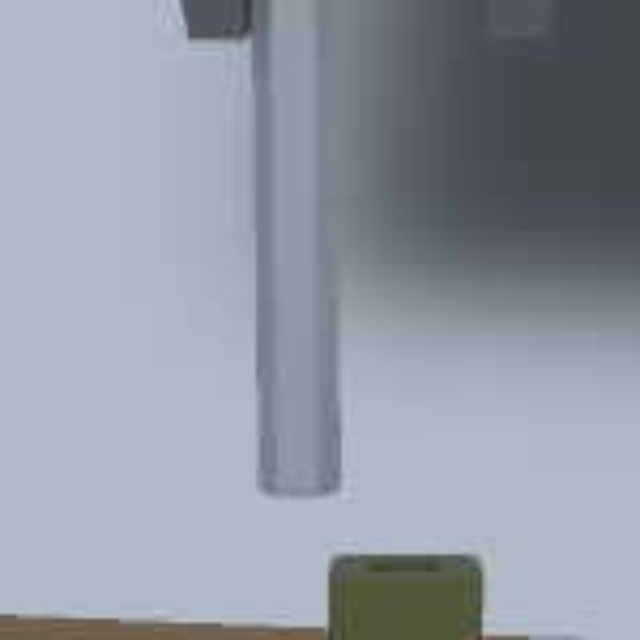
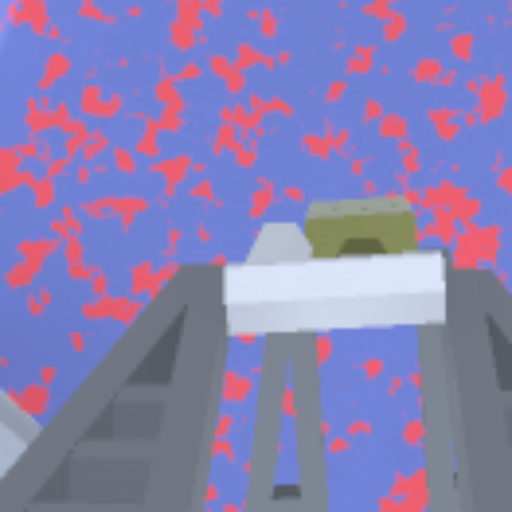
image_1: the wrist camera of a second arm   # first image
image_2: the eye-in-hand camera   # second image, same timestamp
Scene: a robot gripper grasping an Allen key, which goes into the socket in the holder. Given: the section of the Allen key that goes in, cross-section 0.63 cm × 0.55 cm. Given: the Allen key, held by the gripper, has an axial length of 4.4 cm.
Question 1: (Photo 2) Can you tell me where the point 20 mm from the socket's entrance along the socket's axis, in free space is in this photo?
[365, 287]

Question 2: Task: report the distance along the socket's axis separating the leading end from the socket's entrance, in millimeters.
5.3 mm

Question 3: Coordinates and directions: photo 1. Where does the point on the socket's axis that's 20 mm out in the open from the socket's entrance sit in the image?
[405, 299]

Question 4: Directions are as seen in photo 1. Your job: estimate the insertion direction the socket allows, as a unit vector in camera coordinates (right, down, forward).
[0.00, 0.98, 0.21]

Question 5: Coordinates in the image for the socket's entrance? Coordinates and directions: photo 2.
[363, 265]

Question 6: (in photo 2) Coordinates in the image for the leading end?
[281, 249]

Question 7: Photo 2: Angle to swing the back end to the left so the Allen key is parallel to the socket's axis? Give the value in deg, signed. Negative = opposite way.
0

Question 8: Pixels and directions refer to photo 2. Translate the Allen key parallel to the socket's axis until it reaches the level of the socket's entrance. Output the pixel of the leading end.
[282, 244]

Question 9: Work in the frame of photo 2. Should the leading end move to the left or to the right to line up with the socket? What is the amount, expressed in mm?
Right, 8.3 mm

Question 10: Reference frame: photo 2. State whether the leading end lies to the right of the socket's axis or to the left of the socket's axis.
Left

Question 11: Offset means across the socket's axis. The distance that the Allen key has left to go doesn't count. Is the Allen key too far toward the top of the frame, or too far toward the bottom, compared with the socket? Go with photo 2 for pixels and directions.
Too far toward the top

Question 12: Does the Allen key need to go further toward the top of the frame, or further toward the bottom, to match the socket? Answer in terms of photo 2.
Further toward the bottom

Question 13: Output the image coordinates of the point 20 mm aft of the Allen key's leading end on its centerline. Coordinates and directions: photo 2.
[275, 269]

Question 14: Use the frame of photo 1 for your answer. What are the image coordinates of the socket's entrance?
[405, 566]

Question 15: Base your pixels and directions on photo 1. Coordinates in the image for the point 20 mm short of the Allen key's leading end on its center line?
[296, 226]

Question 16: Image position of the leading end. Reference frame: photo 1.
[299, 493]

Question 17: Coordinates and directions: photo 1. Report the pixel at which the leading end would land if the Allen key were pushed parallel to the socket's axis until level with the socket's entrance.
[300, 560]

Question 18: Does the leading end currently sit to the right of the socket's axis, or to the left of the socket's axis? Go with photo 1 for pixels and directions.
Left

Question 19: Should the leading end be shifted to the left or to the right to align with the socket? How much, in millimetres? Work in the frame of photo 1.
Right, 8.1 mm

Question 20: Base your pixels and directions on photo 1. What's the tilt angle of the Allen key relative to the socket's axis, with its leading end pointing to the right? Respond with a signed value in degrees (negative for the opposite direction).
0
